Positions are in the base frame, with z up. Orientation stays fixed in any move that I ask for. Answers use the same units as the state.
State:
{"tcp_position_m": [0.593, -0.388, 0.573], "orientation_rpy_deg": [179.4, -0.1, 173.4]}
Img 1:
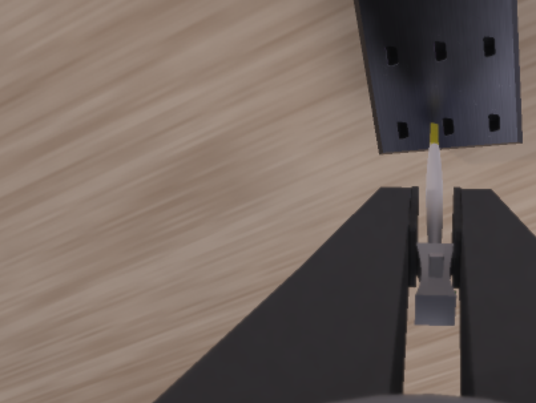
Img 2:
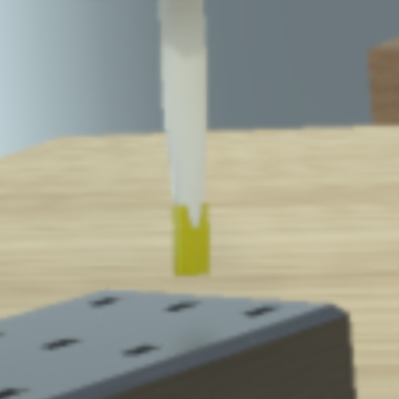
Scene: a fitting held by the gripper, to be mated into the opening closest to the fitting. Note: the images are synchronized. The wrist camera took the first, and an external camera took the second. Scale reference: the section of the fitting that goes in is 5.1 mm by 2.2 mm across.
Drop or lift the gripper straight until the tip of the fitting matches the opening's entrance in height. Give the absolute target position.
[0.593, -0.388, 0.568]
